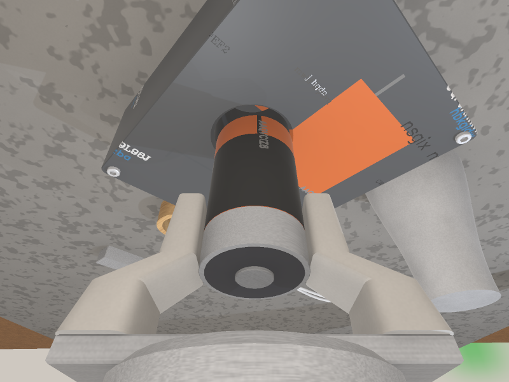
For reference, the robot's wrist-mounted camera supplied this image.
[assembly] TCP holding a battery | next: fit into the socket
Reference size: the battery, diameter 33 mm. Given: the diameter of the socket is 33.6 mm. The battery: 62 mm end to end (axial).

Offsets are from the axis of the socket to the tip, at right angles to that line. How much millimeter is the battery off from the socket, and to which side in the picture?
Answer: 1.1 mm to the right
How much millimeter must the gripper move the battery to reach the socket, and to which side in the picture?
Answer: 1.1 mm to the left
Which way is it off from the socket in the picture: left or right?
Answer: Right
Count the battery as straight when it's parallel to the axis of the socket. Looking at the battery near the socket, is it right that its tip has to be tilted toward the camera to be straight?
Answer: Yes
